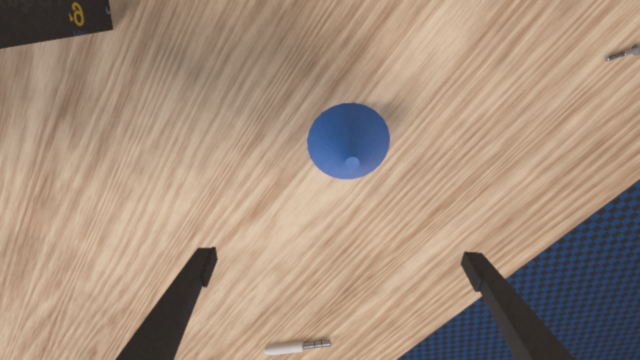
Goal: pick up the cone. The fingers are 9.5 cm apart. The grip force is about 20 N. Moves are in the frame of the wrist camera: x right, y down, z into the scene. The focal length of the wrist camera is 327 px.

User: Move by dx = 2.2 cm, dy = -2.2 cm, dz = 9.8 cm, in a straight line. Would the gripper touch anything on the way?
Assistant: No.
